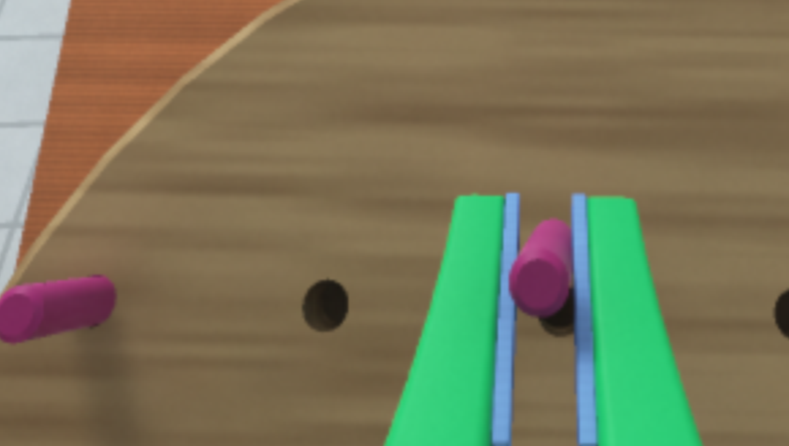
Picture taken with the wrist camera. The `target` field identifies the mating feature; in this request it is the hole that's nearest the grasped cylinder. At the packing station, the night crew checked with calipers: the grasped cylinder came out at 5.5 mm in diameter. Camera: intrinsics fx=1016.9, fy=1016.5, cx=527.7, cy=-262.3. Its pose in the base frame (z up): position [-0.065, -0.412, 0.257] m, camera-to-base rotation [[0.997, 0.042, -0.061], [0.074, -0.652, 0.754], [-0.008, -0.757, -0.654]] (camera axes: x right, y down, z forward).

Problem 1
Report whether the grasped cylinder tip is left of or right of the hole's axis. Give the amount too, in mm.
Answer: left, 0.9 mm
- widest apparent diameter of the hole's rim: 53 px
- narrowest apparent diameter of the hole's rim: 46 px

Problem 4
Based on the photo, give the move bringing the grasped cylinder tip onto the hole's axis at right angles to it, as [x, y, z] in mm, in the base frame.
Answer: [1.3, -6.9, -3.0]

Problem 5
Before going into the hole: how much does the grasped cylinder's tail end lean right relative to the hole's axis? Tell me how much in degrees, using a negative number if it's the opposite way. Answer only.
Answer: -3

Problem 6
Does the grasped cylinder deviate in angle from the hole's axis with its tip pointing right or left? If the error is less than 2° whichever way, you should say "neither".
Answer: right
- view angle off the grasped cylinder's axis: 6°
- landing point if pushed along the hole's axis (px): [553, 242]
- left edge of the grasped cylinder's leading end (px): [537, 244]
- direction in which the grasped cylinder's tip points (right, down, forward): [0.06, 0.36, 0.93]

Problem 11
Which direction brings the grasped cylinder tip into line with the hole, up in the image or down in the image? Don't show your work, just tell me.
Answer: down
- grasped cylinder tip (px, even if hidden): [553, 244]
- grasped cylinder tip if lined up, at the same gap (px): [561, 316]

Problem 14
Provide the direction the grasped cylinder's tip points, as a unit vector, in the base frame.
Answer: [0.02, 0.47, -0.88]
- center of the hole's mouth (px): [560, 310]

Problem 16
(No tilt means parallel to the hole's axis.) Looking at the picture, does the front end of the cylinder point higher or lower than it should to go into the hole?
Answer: higher

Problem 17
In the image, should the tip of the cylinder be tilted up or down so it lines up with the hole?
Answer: down
